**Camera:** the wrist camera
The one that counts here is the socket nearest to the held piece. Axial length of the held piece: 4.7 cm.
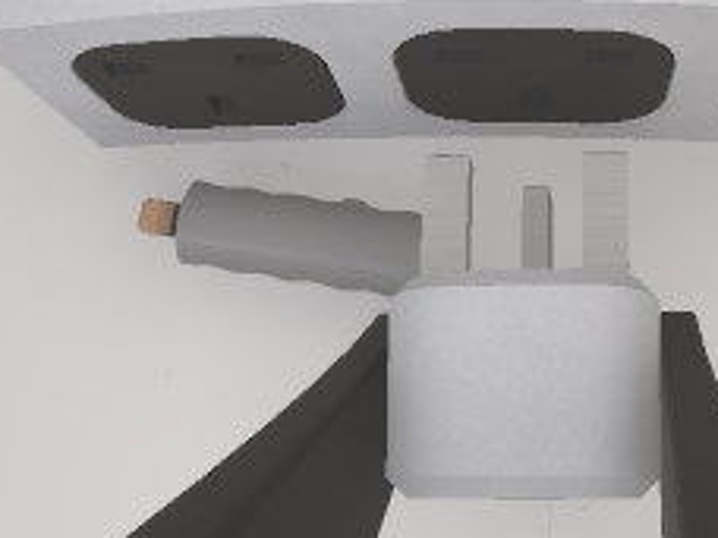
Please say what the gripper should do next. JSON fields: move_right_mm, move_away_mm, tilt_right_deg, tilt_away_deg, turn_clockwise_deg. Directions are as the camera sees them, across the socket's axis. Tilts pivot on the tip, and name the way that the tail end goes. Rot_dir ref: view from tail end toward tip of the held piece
{"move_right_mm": -0.2, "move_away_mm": -0.3, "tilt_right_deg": 0, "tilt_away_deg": 0, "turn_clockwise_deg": 4}
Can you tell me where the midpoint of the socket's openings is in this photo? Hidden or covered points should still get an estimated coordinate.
[534, 81]
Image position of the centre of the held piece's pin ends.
[533, 177]
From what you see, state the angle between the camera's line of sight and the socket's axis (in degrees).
66 deg
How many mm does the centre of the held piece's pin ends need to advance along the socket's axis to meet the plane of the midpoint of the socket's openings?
15.5 mm
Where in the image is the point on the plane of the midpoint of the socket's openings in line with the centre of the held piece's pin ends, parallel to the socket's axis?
[536, 82]
